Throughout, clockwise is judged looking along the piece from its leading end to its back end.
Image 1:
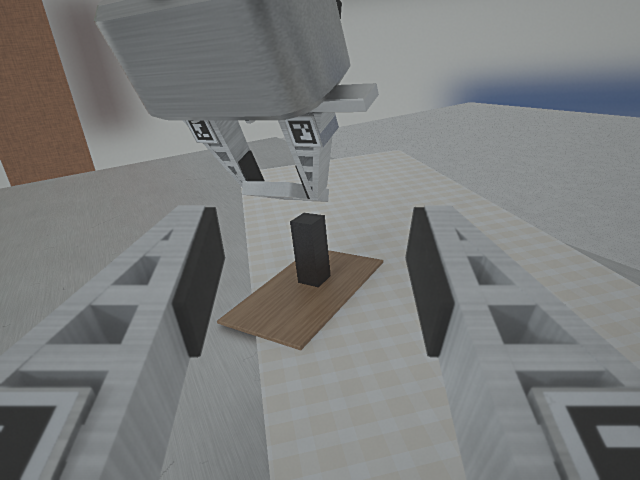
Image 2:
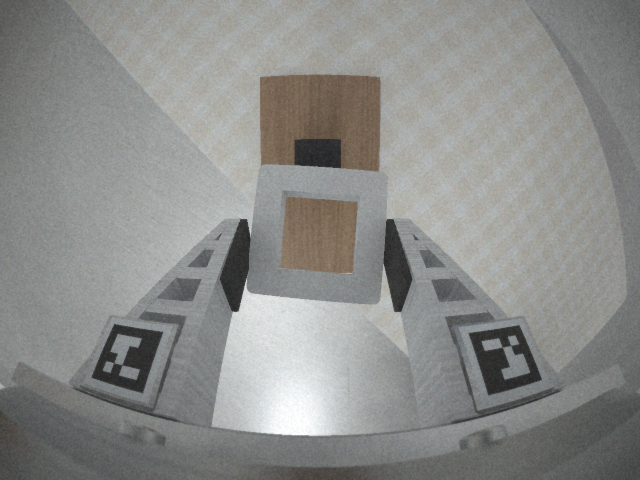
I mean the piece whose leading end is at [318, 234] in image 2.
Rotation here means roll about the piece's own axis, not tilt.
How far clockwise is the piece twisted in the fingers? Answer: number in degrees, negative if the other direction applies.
-5
